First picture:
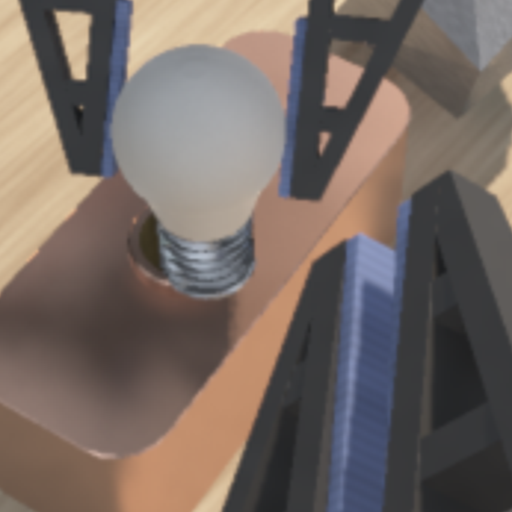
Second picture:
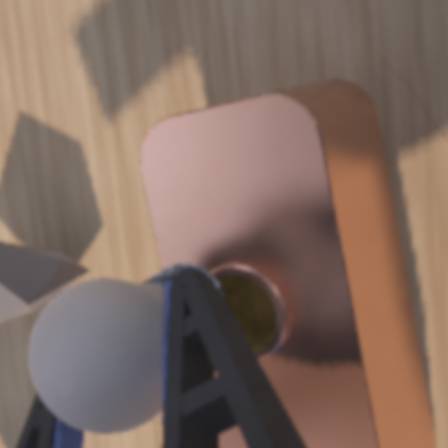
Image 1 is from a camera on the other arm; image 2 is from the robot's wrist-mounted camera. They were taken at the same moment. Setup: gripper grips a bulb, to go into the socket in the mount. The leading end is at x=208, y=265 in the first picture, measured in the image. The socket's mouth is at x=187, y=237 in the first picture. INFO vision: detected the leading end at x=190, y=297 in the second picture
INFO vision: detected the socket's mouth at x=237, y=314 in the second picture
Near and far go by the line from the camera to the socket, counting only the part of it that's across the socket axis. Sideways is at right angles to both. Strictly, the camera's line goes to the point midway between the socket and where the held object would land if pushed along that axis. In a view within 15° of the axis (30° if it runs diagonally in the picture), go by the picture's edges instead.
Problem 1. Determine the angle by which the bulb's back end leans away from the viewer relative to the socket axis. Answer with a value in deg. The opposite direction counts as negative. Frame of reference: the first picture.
3
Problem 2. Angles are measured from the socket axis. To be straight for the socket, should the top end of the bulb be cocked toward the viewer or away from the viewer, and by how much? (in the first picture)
Toward the viewer, 3°
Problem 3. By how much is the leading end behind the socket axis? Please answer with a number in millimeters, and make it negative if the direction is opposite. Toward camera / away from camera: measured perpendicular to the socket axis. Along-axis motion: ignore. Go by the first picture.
-7.7
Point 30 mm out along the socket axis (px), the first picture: x=181, y=107
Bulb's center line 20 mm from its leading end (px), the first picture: x=202, y=175
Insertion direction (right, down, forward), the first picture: [-0.01, 0.66, 0.75]
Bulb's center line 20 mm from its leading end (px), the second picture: x=135, y=335
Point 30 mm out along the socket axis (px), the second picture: x=150, y=373
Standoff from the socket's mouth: 3.2 mm
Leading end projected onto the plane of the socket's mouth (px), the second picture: x=198, y=292
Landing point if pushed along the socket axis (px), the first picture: x=209, y=277
